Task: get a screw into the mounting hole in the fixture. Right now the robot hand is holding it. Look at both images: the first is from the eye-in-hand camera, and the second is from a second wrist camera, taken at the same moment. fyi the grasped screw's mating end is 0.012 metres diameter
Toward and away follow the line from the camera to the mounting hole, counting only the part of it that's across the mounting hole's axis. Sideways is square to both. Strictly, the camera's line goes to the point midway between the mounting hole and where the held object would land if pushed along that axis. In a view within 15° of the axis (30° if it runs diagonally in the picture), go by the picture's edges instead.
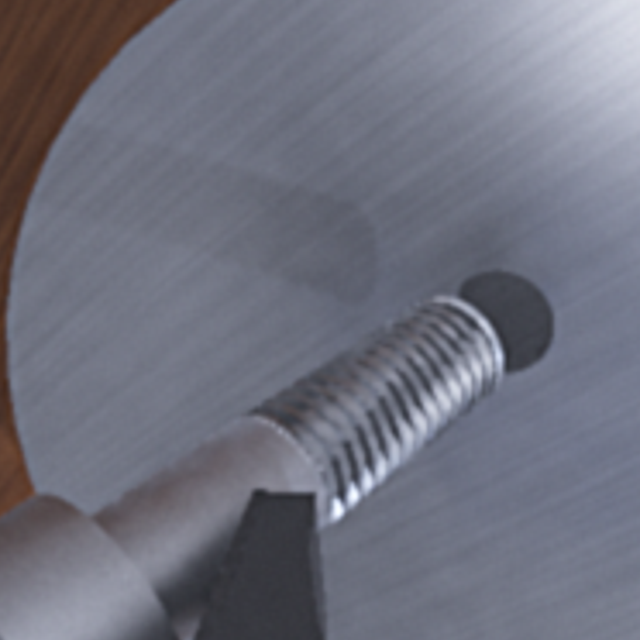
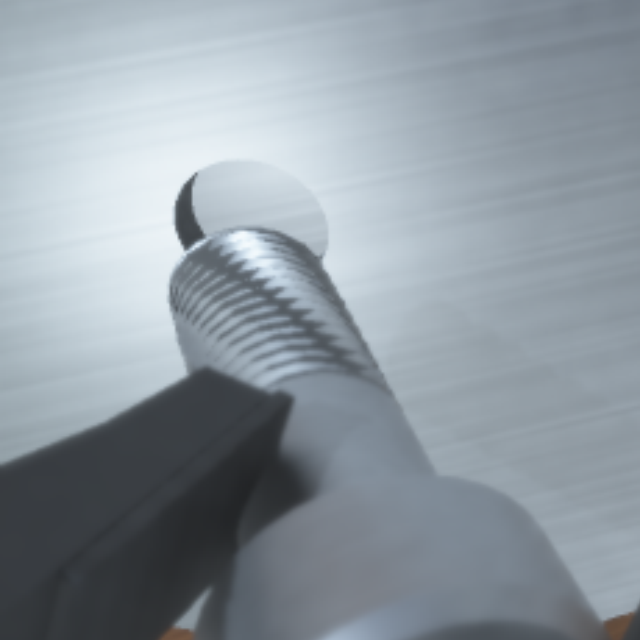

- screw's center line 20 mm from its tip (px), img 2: [297, 404]
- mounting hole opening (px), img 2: [252, 227]
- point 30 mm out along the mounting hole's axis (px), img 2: [144, 374]
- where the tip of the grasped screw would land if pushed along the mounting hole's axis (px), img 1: [479, 312]
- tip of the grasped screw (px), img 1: [456, 348]
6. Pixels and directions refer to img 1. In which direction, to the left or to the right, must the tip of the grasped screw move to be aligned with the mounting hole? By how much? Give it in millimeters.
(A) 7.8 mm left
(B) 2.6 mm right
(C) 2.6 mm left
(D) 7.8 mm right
B
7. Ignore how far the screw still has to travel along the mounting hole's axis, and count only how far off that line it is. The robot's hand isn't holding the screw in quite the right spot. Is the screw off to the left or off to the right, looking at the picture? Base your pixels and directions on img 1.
It's off to the left.
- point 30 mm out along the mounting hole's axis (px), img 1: [428, 449]
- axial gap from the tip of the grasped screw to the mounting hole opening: 10.6 mm
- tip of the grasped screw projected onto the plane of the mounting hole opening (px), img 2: [278, 247]
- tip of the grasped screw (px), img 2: [249, 291]
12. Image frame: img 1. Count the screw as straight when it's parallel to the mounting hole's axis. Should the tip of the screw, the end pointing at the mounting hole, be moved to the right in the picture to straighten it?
No
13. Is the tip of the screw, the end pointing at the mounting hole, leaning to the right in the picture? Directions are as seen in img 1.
Yes
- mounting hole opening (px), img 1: [500, 323]
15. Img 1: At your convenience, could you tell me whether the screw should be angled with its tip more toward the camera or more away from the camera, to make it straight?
Away
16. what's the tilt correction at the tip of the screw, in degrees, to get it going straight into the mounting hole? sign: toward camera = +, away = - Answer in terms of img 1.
-14.2°
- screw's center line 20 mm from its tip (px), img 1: [327, 440]
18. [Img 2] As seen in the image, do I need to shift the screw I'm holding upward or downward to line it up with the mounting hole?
upward
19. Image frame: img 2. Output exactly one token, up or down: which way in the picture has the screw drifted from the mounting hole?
down
